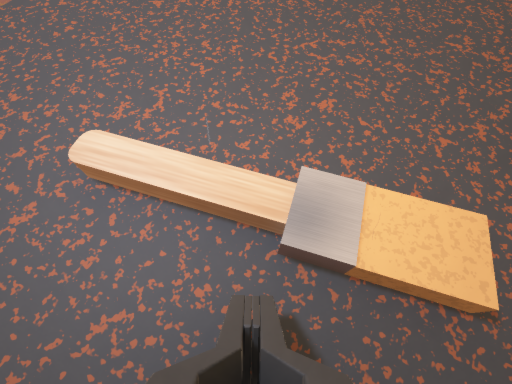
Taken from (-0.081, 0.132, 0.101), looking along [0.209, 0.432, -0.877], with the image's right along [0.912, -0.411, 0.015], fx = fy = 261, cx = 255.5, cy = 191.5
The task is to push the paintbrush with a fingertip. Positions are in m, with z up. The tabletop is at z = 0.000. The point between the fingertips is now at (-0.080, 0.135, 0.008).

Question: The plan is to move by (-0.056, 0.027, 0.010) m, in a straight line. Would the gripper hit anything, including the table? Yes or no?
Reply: No

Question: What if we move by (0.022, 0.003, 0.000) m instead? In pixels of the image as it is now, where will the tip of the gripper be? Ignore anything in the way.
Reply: (306, 284)

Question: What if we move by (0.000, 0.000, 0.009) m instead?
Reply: (251, 322)

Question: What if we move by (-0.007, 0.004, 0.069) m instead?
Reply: (155, 286)

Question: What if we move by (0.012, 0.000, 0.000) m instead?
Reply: (284, 307)
